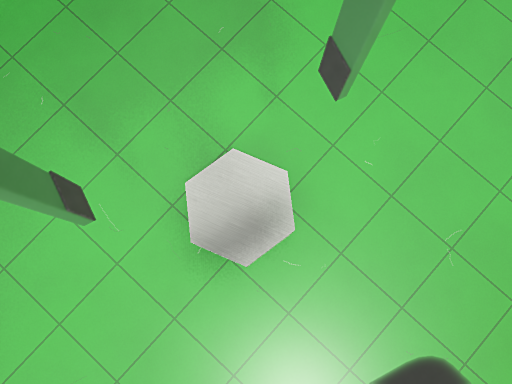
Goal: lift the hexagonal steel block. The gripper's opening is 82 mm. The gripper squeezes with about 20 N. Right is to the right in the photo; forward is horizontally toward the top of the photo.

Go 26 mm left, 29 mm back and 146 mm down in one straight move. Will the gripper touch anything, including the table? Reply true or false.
true
